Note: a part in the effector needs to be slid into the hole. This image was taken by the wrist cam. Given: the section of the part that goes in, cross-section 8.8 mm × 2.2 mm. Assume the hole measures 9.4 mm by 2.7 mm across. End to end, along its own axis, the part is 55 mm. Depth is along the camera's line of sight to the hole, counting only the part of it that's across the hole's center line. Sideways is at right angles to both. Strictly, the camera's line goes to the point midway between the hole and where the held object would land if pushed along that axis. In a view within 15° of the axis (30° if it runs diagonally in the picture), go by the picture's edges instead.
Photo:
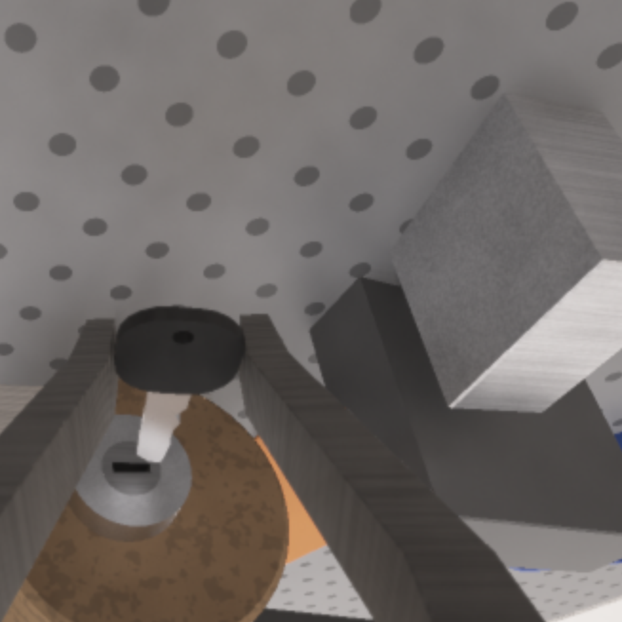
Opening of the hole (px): (131, 467)
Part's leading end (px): (154, 457)
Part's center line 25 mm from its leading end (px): (167, 402)
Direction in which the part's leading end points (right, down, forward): [-0.09, 0.56, 0.83]
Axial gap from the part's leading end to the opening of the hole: 7 mm
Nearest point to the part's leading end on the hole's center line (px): (137, 454)
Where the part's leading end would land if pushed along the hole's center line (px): (148, 471)
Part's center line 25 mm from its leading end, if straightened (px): (183, 400)
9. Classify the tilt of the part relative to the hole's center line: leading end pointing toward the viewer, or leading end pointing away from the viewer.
Away
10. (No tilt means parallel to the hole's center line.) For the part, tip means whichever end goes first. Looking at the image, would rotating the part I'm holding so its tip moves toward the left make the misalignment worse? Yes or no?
No
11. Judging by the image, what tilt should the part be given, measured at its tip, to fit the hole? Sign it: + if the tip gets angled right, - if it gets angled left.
-6.7°
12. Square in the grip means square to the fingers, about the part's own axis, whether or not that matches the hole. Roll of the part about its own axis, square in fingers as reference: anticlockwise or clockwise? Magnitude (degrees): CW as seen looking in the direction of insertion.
Clockwise, 0.8°
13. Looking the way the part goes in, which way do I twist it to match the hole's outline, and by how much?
Counterclockwise, 6.7°
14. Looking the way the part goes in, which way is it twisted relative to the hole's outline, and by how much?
Clockwise, 6.7°
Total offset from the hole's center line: 4 mm
